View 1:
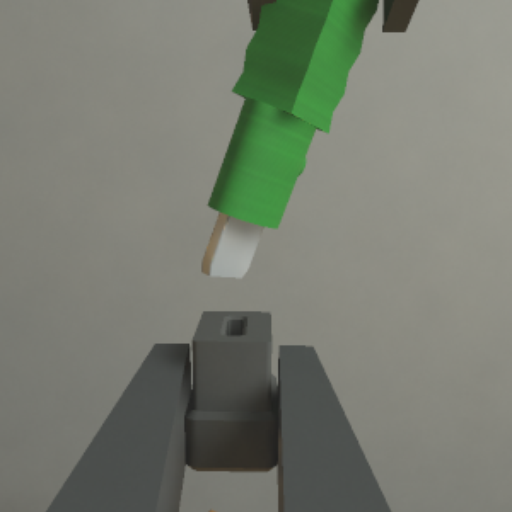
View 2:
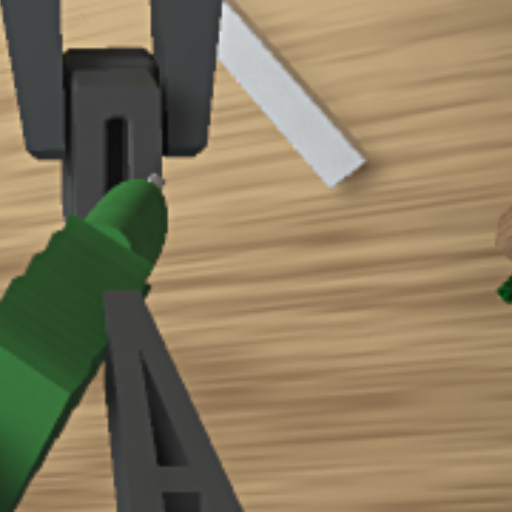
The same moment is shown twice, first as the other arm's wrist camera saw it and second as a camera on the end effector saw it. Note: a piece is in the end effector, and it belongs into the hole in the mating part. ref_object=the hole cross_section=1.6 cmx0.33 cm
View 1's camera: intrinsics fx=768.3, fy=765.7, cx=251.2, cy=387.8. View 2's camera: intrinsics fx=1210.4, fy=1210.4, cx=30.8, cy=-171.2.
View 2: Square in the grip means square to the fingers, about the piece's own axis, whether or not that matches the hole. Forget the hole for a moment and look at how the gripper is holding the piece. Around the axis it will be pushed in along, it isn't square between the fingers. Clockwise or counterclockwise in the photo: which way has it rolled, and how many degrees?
clockwise, 28 degrees
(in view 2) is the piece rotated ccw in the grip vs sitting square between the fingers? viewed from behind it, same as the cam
no
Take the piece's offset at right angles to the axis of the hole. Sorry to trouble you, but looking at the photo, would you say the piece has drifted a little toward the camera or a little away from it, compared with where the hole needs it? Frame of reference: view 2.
away
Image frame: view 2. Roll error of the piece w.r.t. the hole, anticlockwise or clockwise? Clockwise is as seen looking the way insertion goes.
clockwise
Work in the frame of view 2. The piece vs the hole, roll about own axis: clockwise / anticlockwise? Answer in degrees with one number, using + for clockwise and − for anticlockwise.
28
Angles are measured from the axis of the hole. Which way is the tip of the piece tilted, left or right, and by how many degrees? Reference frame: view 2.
Right, 19 degrees
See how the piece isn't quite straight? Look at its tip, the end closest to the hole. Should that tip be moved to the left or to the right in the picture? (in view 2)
Left
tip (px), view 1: (222, 275)
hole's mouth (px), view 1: (234, 325)
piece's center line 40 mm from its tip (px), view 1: (301, 62)
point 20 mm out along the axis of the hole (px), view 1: (235, 216)
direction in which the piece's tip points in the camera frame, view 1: [-0.35, 0.89, 0.28]
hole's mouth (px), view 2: (118, 169)
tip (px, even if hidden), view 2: (141, 214)
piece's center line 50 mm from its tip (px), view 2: (34, 362)
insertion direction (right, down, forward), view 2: [-0.02, -0.03, 1.00]
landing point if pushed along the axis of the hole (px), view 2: (135, 195)
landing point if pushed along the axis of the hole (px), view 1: (222, 320)
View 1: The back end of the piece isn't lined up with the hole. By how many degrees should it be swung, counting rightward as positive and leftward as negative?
-20°
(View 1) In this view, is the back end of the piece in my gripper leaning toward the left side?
No
